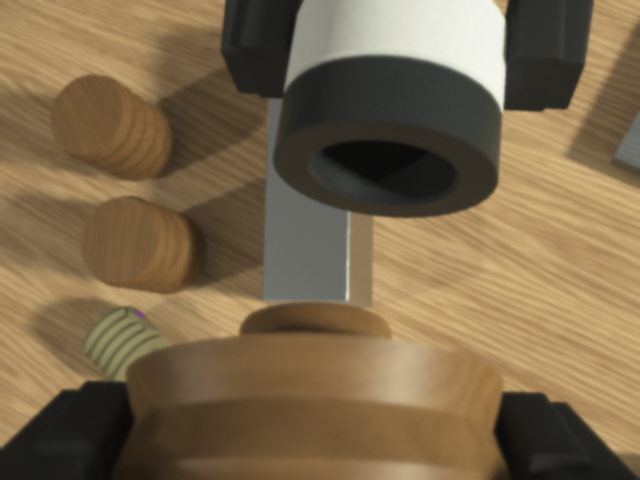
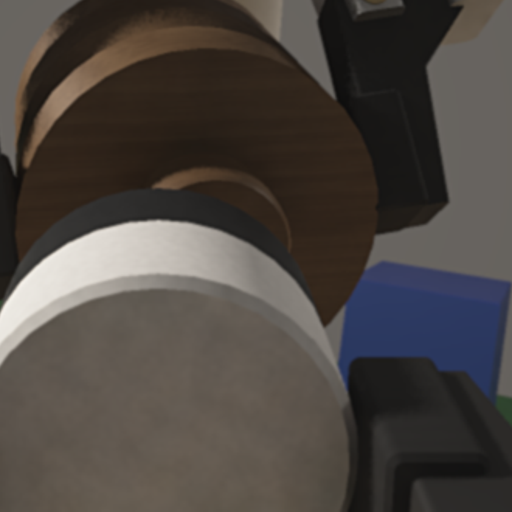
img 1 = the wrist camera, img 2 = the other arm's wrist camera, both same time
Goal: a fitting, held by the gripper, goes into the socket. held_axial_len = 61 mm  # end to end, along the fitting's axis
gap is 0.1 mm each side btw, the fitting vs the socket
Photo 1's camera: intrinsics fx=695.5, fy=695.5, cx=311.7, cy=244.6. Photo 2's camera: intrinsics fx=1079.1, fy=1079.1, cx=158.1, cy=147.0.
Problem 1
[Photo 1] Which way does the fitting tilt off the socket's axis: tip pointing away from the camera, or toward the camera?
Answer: Away
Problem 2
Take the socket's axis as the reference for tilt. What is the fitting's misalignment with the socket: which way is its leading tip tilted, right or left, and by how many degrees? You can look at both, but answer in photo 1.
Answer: Left, 7 degrees
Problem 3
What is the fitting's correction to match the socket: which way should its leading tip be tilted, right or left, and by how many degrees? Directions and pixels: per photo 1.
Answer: Right, 7 degrees
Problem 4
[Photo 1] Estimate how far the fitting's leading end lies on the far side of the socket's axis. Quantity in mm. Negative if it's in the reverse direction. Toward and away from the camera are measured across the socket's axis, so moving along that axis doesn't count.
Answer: -0.1
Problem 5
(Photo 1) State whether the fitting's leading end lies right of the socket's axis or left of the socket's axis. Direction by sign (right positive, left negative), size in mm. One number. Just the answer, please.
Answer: -6.5
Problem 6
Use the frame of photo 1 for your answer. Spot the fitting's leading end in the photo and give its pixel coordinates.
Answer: (315, 326)
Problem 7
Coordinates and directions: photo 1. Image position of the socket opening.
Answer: (383, 176)
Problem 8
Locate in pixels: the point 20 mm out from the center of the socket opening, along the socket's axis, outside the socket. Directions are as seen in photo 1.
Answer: (367, 311)
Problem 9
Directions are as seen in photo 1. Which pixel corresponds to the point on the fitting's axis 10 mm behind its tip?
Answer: (313, 402)
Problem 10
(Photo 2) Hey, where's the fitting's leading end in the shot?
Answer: (211, 253)
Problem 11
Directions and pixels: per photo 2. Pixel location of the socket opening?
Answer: (158, 340)
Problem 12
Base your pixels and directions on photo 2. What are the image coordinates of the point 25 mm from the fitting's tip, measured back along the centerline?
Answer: (181, 179)
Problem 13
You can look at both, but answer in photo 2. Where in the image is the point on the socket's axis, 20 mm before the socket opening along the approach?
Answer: (158, 269)
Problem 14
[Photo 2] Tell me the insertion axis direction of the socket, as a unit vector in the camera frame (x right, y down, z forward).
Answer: [0.00, 0.25, -0.97]
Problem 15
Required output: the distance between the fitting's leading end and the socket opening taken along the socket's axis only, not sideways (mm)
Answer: 23.0 mm
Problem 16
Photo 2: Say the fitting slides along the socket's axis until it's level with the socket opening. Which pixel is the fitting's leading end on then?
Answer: (222, 331)
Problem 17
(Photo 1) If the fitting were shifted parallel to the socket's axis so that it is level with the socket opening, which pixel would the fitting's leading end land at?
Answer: (337, 170)
